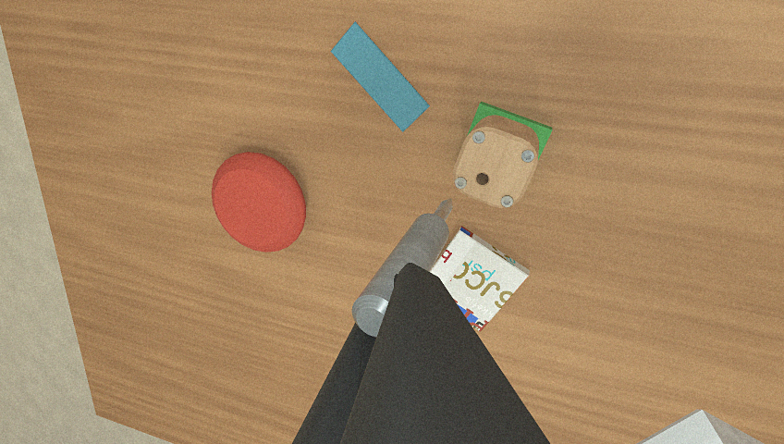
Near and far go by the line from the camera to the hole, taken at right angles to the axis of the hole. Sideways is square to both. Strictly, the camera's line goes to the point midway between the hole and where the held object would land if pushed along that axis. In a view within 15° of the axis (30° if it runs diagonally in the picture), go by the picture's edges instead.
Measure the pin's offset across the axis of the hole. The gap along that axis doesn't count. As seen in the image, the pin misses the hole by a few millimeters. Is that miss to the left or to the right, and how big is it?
To the left, 7.3 mm
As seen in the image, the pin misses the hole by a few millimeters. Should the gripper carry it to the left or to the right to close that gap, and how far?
To the right, 7.3 mm
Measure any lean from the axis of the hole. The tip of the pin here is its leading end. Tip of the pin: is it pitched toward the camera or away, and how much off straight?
Toward, 4°
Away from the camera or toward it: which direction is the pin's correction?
Away from the camera.
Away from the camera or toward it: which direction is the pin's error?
Toward the camera.
